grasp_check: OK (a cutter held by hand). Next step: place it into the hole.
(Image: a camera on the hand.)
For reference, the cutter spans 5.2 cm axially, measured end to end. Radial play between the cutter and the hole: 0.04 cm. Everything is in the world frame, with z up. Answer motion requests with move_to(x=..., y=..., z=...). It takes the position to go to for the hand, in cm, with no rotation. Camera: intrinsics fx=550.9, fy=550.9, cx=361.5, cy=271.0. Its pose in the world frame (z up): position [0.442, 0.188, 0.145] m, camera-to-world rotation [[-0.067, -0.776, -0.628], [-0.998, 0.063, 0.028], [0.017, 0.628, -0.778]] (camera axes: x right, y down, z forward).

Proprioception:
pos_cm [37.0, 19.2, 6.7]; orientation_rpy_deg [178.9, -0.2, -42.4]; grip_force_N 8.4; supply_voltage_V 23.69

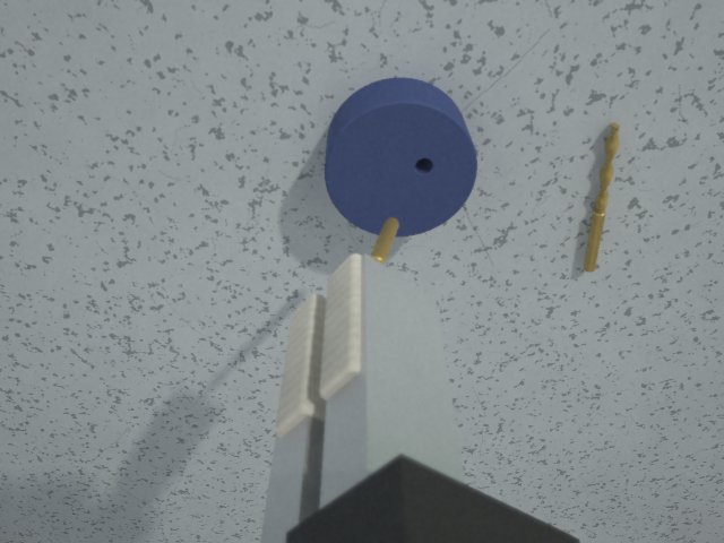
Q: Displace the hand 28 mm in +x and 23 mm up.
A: move_to(x=39.8, y=19.2, z=9.0)
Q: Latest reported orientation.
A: [178.9, -0.2, -42.4]
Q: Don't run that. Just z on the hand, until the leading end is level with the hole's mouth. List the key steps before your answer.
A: Now at [37.0, 19.2, 6.7]
Move by [0.0, 0.0, -1.1]
x: 37.0 + 0.0 = 37.0
y: 19.2 + 0.0 = 19.2
z: 6.7 - 1.1 = 5.6
So: move_to(x=37.0, y=19.2, z=5.6)
